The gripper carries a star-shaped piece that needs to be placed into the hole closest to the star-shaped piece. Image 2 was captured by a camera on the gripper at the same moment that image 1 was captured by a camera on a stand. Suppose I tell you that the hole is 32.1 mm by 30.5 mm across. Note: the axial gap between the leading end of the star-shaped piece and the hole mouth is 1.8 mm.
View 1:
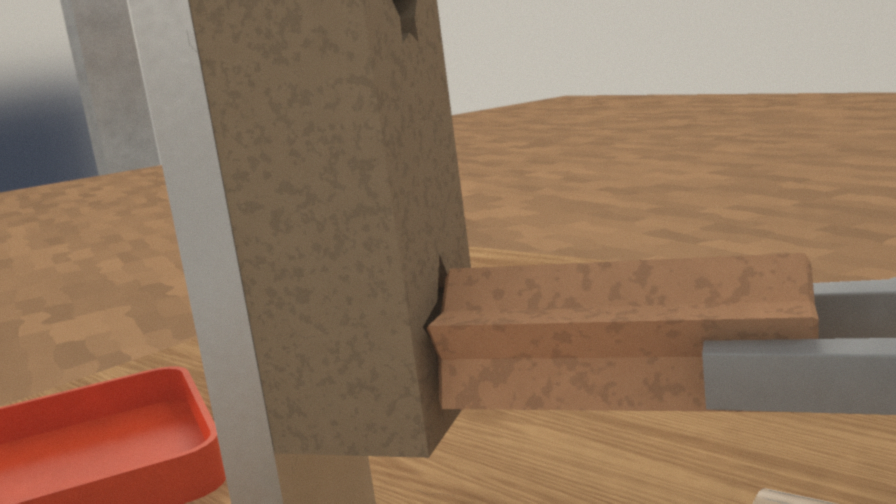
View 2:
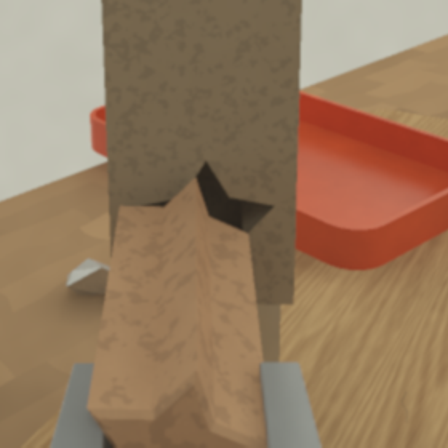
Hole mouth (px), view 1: (449,325)
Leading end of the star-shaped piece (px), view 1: (449,341)
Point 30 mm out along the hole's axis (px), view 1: (580,322)
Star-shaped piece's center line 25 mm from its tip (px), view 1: (561,340)
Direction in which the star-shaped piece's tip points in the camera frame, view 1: [-0.95, 0.05, 0.32]
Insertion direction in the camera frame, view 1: [-0.95, 0.05, 0.32]
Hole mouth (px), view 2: (206,226)
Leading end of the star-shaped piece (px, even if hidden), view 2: (179,236)
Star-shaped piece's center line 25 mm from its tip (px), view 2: (177,293)
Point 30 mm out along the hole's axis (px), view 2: (208,294)
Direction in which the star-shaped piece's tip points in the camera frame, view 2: [0.01, -0.31, 0.95]
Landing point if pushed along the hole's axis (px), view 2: (179,233)
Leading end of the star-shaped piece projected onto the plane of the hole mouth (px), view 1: (441,342)

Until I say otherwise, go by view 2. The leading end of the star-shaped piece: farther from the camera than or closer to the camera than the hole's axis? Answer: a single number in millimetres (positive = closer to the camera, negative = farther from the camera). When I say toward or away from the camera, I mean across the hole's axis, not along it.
-2

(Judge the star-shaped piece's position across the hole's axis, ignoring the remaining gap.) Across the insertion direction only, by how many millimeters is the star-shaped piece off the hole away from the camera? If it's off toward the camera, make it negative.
+2 mm

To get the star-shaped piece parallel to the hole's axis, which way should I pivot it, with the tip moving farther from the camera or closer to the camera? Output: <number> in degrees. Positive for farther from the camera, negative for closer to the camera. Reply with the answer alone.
0

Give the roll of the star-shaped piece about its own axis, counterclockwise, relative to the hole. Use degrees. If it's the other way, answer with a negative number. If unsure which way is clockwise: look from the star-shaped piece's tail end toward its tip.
-14

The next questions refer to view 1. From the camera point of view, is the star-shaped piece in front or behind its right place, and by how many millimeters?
In front, 5 mm

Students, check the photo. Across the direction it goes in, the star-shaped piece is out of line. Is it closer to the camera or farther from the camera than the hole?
Closer
